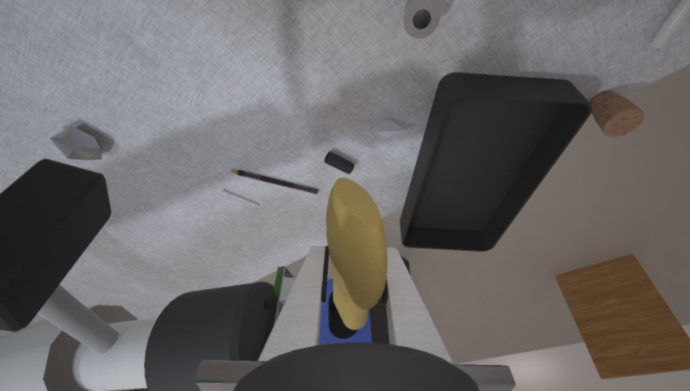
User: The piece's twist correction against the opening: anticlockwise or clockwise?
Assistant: The twist correction is clockwise.
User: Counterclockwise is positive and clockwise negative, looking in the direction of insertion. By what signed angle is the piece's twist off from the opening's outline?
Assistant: +23°
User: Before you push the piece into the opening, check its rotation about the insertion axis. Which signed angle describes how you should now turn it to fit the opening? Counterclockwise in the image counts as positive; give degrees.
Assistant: -23°
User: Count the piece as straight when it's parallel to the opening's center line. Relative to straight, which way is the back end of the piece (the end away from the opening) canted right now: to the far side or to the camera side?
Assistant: Far side
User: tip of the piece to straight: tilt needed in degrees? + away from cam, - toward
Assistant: +6°
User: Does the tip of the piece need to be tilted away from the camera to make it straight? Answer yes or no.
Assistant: yes
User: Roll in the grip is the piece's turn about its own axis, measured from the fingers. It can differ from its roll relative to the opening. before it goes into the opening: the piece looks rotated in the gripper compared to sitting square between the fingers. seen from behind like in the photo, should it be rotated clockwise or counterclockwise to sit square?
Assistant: clockwise
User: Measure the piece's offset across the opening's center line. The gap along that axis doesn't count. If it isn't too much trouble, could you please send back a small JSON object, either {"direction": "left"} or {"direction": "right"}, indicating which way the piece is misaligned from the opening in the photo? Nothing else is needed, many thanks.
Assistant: {"direction": "right"}
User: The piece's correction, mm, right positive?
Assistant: -3 mm
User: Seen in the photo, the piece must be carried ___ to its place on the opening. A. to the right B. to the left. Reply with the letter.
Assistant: B
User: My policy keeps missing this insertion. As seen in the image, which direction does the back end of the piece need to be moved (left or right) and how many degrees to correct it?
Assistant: Left, 6 degrees
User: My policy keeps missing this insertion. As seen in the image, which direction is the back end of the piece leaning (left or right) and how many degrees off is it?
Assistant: Right, 6 degrees
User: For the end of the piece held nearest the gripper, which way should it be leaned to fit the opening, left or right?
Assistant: left
